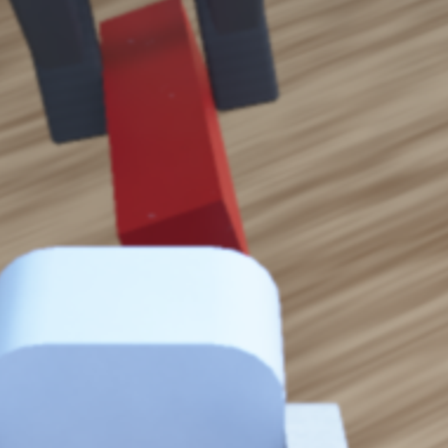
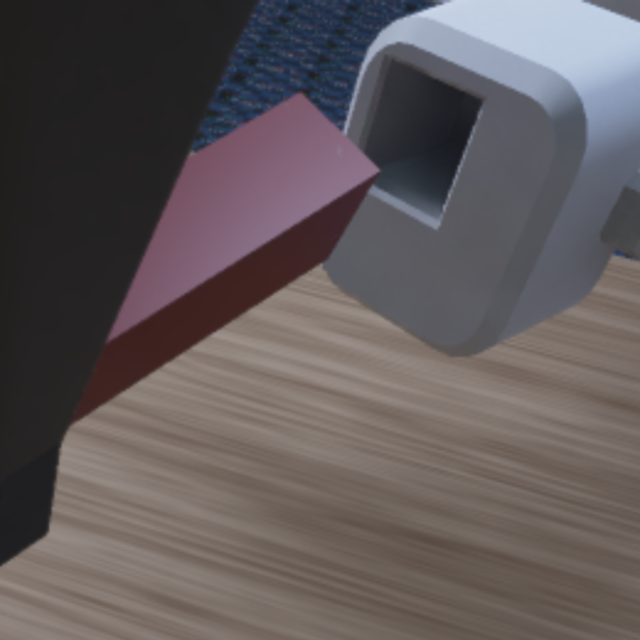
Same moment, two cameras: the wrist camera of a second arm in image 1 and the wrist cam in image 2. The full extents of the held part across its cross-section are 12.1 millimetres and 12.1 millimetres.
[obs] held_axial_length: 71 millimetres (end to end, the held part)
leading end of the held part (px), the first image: (188, 264)
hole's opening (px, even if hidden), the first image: (172, 323)
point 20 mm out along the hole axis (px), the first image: (174, 222)
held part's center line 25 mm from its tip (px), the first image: (173, 173)
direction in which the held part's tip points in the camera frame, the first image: [0.07, 0.46, -0.89]
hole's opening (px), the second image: (411, 142)
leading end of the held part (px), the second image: (314, 179)
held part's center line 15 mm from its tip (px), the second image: (214, 240)
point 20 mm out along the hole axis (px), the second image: (278, 195)
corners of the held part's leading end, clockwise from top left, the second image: (300, 92), (380, 170), (328, 259), (256, 186)
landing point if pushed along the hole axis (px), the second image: (397, 146)
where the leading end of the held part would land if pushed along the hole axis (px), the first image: (187, 331)

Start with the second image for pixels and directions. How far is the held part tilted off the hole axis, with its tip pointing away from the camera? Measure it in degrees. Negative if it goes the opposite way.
-0.5

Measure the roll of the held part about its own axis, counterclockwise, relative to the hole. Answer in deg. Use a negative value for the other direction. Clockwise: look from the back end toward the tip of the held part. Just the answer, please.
-18.5

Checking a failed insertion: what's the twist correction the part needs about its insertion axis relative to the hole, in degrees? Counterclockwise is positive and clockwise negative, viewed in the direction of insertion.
18.5°

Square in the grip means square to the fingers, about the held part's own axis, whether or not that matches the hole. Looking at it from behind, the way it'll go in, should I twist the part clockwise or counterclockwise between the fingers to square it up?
counterclockwise

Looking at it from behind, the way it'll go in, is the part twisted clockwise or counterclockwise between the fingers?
clockwise

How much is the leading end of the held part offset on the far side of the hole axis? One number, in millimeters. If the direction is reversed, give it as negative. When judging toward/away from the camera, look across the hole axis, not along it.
1.9

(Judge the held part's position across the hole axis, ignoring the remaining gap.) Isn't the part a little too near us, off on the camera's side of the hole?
No

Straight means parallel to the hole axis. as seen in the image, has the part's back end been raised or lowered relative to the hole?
it's been lowered.

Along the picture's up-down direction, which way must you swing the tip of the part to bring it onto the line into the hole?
Downward
